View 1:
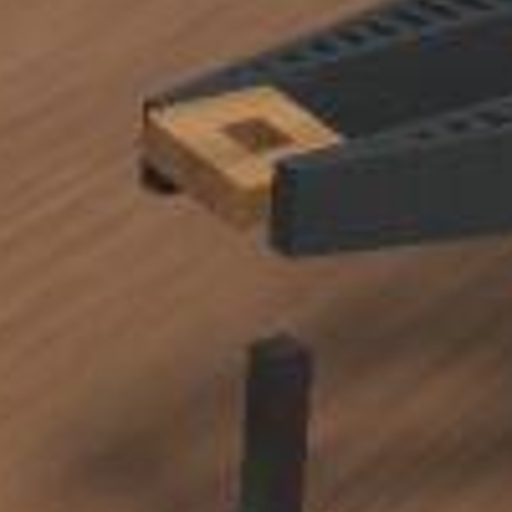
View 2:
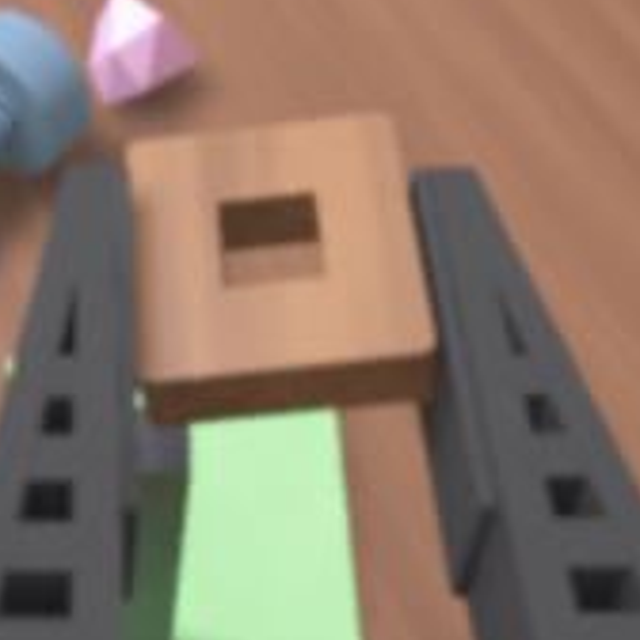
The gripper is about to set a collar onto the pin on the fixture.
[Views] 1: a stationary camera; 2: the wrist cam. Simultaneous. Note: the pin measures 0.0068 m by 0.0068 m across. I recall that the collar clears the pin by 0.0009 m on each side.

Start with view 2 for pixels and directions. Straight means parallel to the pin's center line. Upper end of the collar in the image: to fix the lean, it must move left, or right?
right

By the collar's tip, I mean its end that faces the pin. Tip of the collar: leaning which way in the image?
Right

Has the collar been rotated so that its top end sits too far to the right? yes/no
no

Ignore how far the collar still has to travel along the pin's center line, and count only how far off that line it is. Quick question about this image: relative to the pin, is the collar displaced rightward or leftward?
It's displaced rightward.

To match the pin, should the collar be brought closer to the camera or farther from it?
Closer

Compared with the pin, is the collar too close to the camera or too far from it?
Too far

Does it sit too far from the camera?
Yes.
